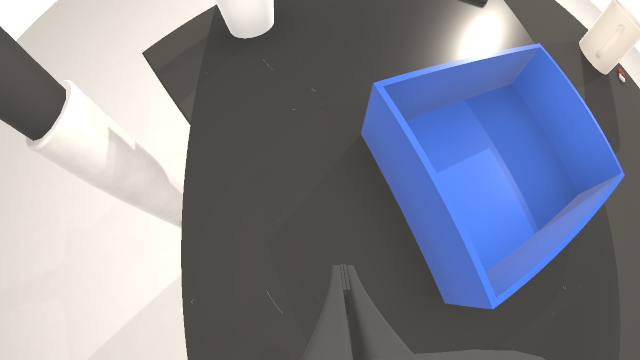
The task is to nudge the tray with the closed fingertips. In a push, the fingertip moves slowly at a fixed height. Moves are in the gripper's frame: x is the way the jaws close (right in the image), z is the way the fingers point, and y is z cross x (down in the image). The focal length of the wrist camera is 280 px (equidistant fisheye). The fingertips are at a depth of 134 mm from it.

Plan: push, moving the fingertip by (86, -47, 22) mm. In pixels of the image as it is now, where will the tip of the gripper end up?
(482, 183)

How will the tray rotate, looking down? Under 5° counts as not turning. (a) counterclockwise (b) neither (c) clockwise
b
